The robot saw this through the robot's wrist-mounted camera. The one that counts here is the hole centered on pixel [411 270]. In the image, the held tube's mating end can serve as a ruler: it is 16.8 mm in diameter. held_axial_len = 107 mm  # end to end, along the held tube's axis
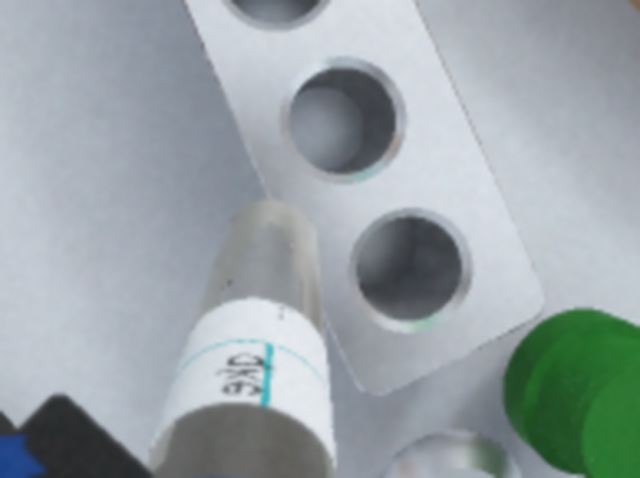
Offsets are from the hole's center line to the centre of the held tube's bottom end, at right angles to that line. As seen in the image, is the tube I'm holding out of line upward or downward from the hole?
upward

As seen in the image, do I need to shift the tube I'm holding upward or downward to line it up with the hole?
downward

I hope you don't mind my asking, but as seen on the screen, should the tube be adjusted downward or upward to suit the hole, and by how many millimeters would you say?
Downward, 6 mm

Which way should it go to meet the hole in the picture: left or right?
Right

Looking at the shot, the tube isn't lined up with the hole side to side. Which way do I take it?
Right

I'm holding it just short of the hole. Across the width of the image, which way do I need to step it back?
To the right.

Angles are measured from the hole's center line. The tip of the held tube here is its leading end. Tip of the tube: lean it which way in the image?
Left

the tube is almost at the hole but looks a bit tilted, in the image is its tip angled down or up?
its tip is angled up.

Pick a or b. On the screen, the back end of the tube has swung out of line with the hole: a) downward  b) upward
a

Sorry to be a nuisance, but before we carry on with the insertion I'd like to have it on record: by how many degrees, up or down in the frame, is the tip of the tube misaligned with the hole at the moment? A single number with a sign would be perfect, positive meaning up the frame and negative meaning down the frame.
+9.8°
